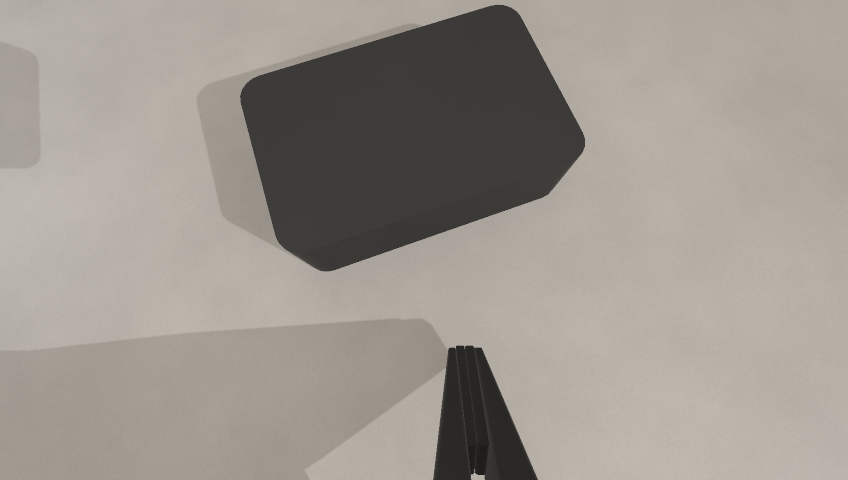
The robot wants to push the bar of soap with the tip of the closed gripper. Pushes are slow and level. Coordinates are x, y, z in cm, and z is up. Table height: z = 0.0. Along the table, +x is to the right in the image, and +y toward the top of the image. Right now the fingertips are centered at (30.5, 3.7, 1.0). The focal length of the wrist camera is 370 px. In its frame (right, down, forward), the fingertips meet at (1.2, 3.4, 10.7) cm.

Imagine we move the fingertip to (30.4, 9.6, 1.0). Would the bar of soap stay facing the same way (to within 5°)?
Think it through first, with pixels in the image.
The push goes from (463, 359) to (456, 171).
In the image, it goes mostly up.
The center of mass is at (410, 140). Projected to the push's height, it's at (411, 146).
The push's line passes right of the center of mass.
Pushing up, right of the center of mass, turns it counterclockwise.
Answer: No
